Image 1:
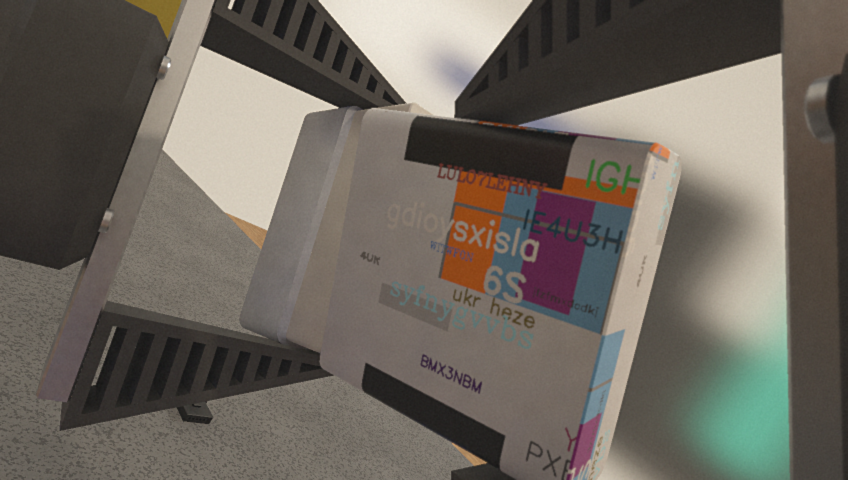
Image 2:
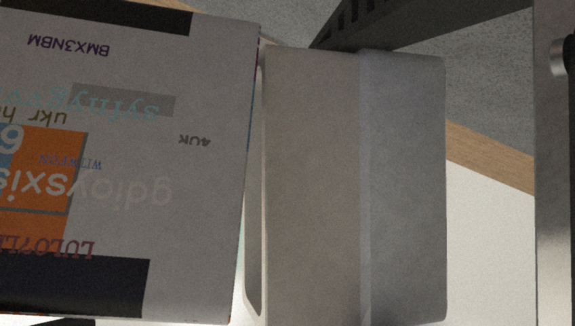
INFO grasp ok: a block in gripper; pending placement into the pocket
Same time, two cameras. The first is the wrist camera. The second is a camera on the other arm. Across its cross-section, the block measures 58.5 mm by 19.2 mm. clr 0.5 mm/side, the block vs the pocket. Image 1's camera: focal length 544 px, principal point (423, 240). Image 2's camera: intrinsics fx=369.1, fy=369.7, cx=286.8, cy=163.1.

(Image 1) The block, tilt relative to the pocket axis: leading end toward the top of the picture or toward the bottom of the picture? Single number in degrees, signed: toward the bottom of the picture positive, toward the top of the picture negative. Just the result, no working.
-8
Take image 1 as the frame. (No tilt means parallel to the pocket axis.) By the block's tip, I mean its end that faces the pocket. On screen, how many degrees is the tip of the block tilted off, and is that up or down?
8°, up
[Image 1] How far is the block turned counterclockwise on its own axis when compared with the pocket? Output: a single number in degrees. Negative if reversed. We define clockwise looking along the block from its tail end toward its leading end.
15
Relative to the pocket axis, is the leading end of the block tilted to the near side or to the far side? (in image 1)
Near side
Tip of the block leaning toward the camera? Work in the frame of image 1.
Yes
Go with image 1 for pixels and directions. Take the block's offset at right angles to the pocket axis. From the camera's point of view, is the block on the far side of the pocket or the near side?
The near side
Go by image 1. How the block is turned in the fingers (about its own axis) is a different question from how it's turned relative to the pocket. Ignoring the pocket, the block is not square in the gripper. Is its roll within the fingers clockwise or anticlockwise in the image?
Anticlockwise
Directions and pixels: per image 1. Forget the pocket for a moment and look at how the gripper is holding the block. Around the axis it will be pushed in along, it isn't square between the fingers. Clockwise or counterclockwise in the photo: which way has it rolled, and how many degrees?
counterclockwise, 2 degrees
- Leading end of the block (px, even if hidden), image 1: (370, 243)
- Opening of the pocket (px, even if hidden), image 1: (413, 241)
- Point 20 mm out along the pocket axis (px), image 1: (473, 248)
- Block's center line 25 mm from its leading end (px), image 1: (458, 272)
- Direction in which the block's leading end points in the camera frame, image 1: [-0.77, -0.23, 0.60]
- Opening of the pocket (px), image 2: (252, 188)
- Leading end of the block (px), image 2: (245, 166)
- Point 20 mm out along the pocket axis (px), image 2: (169, 190)
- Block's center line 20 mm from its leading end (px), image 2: (143, 155)
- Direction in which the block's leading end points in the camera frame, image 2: [0.98, 0.11, 0.14]
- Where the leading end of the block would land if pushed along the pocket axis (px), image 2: (271, 166)
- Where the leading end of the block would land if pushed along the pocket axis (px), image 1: (355, 241)
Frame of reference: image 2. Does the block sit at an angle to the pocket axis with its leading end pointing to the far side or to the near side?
Near side
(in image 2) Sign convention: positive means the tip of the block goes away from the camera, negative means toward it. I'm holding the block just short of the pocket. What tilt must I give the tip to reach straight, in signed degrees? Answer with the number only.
9
